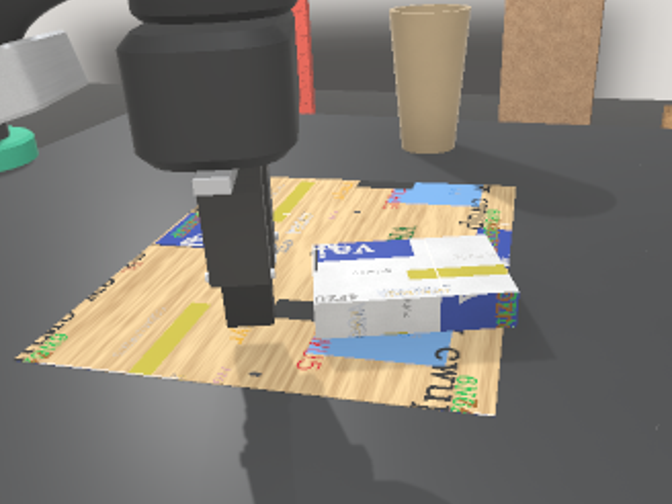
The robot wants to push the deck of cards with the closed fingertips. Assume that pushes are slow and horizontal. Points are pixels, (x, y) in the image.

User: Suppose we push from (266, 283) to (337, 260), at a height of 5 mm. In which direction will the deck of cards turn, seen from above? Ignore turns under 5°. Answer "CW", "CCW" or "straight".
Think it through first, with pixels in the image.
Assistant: In the image, it goes mostly right.
The center of mass is at (407, 283). Projected to the push's height, it's at (407, 290).
The push's line passes above the center of mass.
Pushing right, above the center of mass, turns it clockwise.
Answer: CW
